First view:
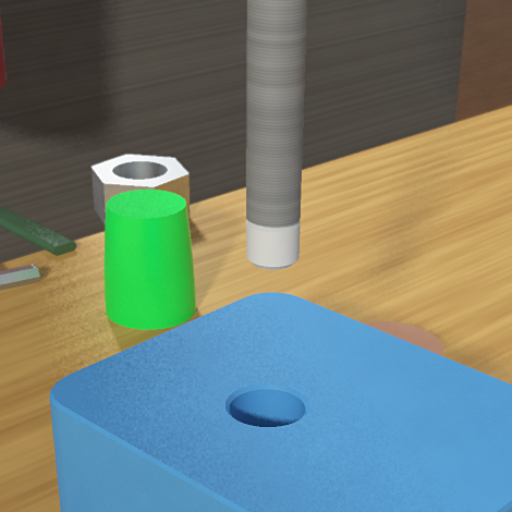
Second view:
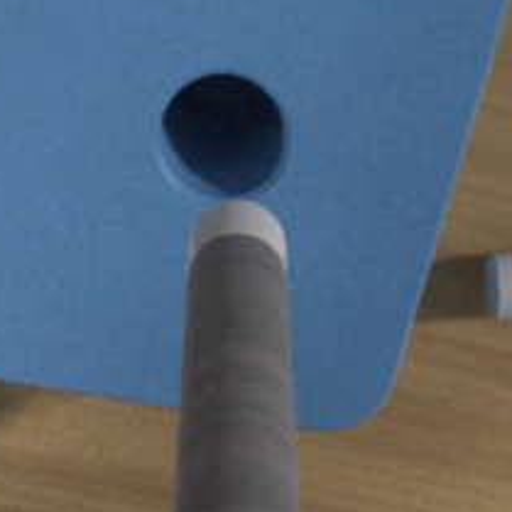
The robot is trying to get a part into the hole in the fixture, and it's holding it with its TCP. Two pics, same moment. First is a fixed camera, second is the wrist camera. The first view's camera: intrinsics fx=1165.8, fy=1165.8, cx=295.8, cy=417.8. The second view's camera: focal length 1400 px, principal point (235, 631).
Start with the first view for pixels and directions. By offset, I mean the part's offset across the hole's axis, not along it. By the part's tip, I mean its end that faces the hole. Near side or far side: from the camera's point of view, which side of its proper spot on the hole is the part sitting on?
Near side
